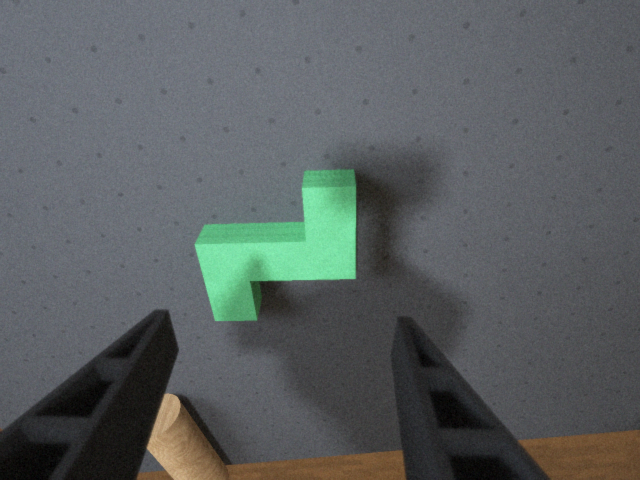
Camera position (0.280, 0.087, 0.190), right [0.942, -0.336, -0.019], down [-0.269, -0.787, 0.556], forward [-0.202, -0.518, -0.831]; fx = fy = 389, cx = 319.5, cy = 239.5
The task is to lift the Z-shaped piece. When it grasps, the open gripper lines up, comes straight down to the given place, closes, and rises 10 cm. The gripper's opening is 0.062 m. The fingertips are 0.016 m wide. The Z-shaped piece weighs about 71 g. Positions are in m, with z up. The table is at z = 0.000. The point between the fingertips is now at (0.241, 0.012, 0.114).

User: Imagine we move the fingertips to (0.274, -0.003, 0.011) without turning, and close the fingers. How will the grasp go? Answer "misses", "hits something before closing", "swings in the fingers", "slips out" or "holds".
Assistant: hits something before closing

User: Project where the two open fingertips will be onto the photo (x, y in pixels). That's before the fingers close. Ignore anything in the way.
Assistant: (314, 184) and (437, 187)
